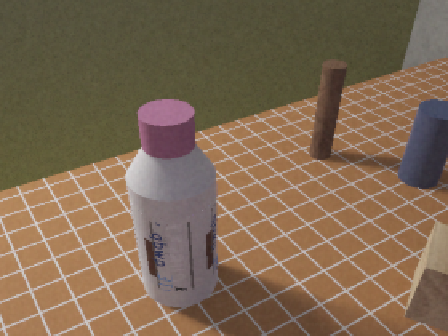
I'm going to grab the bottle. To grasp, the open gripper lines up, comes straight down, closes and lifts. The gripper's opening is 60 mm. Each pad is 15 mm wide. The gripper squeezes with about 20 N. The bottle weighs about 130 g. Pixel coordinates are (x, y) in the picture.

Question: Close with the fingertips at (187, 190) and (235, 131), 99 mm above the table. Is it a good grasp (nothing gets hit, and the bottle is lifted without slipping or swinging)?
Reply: No.
